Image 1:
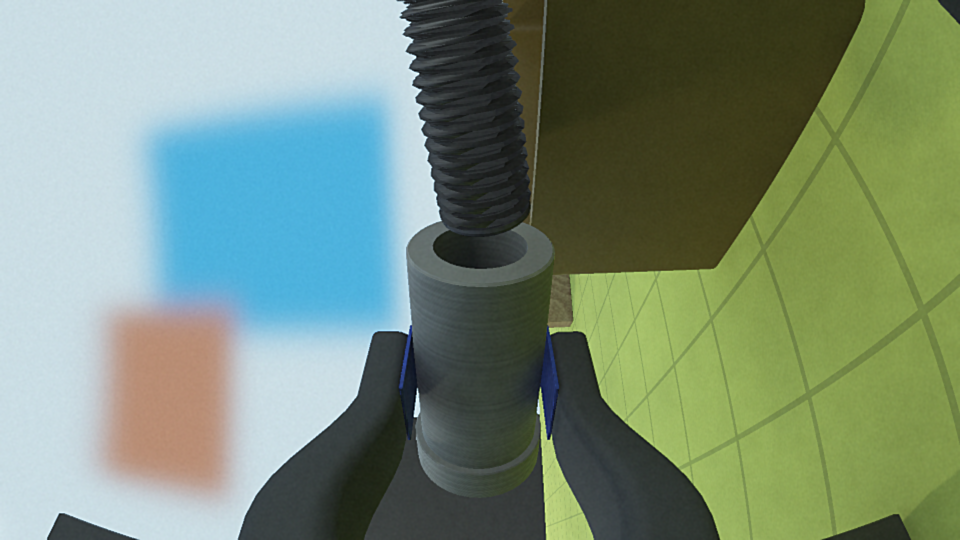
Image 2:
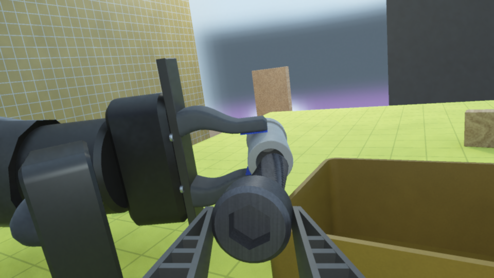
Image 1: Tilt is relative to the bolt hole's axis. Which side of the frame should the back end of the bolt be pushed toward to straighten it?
Right

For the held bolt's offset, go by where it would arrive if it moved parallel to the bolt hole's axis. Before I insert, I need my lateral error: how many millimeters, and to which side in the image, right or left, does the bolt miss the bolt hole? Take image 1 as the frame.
0.9 mm, right

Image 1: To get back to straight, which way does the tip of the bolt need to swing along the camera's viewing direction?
Toward the camera

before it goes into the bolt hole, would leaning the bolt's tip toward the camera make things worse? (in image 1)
no

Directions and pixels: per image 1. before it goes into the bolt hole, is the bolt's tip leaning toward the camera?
no

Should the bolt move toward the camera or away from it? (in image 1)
toward
